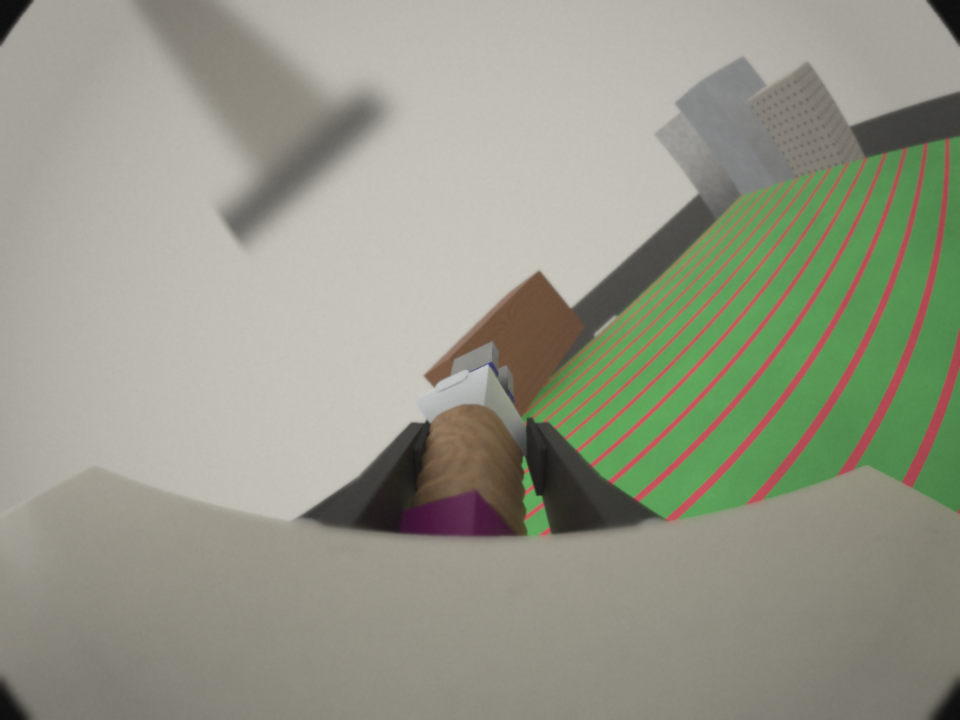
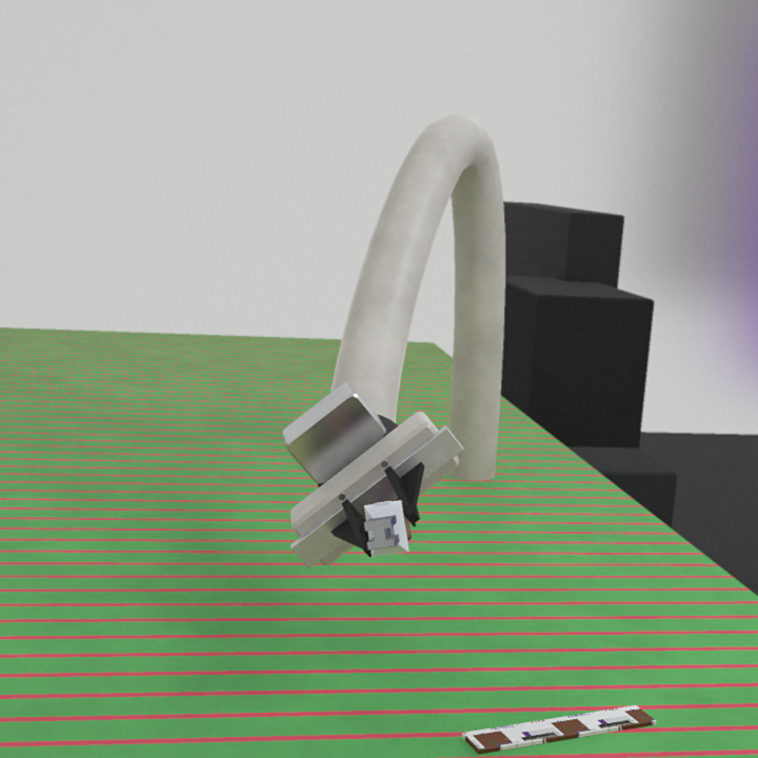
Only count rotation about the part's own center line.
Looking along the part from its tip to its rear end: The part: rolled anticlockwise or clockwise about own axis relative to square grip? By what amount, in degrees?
29° clockwise
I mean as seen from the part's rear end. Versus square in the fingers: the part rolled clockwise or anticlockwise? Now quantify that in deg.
29° anticlockwise
